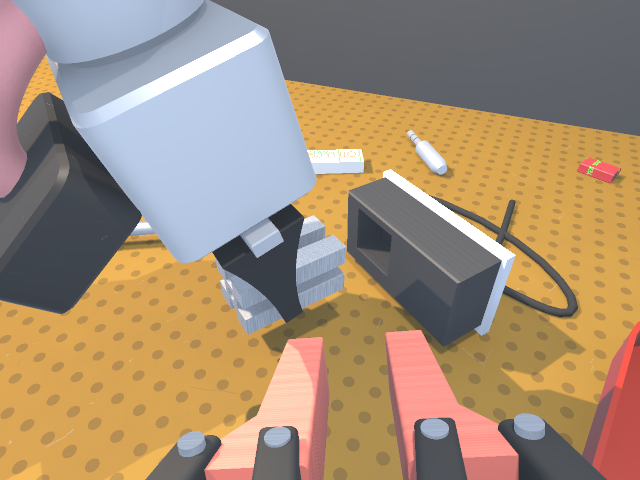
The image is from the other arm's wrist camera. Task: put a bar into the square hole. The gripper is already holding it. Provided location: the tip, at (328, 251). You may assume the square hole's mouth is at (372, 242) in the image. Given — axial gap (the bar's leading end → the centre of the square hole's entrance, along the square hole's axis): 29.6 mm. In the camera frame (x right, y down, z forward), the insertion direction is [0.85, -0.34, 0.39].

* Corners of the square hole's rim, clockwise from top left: (358, 207), (391, 236), (387, 277), (356, 247)
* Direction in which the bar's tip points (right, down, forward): [0.84, -0.35, 0.42]
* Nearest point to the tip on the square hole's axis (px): (329, 261)
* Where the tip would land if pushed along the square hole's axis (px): (373, 233)
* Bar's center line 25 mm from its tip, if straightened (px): (287, 269)
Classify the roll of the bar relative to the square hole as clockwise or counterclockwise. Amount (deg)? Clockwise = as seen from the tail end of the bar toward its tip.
2.0° clockwise
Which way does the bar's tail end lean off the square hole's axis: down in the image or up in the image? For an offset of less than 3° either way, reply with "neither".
neither
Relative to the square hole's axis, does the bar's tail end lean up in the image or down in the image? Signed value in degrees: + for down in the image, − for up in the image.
+0.6
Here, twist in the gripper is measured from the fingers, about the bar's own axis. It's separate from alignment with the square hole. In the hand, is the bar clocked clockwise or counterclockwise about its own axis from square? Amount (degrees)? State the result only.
2.0° clockwise
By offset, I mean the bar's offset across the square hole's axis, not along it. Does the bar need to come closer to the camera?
No.
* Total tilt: 1.6°
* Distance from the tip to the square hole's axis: 7 mm
